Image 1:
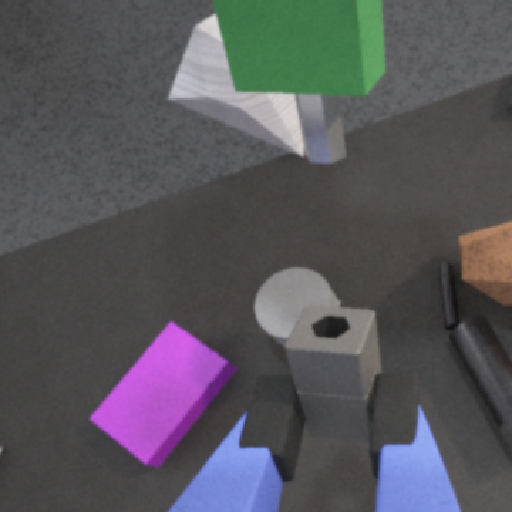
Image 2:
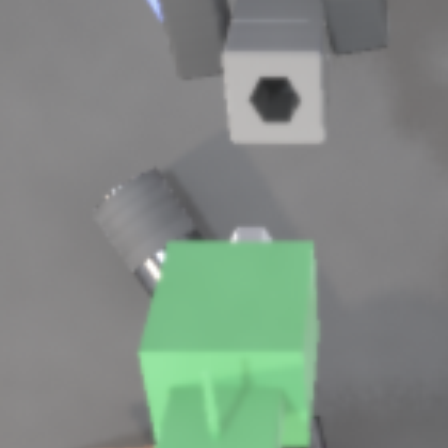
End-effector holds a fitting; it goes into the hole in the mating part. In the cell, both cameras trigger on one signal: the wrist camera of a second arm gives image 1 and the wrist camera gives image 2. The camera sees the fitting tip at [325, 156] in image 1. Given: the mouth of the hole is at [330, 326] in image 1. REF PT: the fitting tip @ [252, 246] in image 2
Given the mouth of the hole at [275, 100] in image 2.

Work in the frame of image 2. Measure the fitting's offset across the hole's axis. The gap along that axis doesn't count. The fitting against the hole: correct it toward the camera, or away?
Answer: toward the camera

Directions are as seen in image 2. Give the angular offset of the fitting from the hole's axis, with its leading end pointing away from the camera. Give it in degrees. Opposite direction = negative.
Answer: 0

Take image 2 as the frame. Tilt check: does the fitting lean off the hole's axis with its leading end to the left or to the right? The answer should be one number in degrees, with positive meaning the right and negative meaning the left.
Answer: 0

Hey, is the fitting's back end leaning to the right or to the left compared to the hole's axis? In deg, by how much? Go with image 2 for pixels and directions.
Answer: 0 degrees
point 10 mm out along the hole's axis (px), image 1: [321, 277]
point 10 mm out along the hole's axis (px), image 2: [269, 133]
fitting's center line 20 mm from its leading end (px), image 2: [237, 339]
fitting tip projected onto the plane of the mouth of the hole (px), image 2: [268, 147]
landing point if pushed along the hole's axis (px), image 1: [348, 305]
